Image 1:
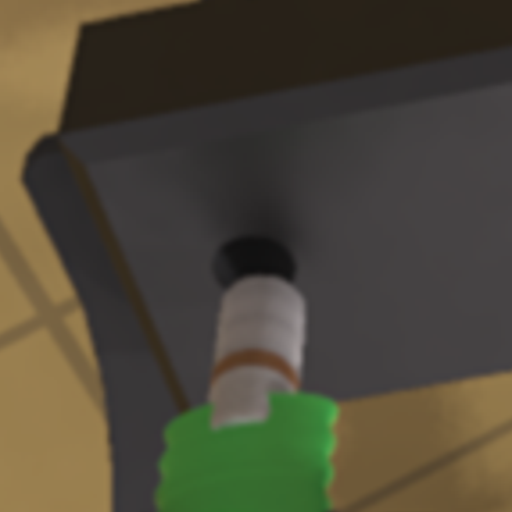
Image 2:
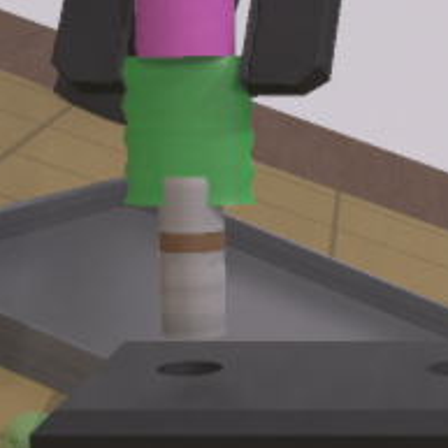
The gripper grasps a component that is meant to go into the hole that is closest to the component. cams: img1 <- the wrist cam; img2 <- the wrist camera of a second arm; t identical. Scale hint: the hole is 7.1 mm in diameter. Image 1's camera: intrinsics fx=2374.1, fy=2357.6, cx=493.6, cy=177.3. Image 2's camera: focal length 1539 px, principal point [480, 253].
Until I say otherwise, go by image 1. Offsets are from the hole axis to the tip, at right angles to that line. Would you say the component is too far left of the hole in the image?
No
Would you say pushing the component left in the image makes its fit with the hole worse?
No
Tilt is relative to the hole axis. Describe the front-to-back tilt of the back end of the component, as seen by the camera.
Leaning toward the camera
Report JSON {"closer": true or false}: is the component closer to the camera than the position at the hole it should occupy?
{"closer": false}
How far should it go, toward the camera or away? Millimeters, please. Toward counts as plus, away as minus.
+1 mm
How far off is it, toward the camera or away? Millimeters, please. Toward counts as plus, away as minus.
-1 mm
